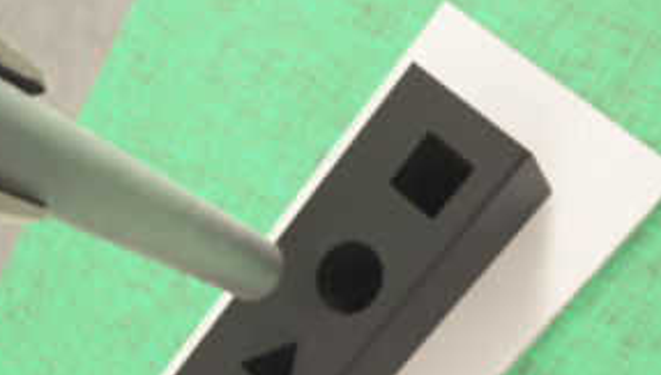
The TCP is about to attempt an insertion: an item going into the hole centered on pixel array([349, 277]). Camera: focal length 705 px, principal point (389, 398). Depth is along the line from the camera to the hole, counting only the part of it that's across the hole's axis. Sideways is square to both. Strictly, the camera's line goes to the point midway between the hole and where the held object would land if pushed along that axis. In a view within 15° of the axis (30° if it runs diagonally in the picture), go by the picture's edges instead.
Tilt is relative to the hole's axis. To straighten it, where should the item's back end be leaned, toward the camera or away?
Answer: It should be leaned toward the camera.
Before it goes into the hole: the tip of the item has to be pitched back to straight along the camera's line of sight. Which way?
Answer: Away from the lens
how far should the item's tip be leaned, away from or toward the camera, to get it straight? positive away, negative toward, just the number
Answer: +1.7°
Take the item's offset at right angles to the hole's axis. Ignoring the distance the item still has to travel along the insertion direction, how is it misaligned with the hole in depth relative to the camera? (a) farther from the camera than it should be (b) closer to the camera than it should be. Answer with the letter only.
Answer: a
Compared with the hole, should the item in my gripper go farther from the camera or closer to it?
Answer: It should go closer to the camera.
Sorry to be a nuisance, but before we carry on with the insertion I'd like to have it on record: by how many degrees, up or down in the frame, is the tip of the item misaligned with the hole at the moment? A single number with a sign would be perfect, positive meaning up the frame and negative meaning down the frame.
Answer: -3.9°
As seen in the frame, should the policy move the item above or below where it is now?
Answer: Above
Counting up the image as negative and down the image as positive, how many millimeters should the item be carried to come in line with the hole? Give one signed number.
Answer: -9 mm
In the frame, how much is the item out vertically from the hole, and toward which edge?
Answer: 9 mm, toward the bottom edge
